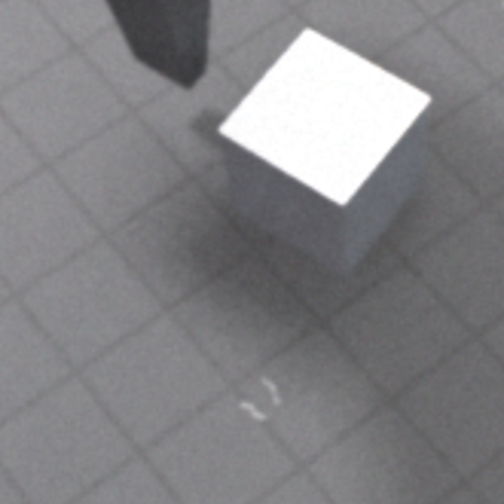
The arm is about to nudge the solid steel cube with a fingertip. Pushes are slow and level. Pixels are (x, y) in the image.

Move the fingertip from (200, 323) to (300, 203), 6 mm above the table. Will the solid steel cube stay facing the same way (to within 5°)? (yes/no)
yes
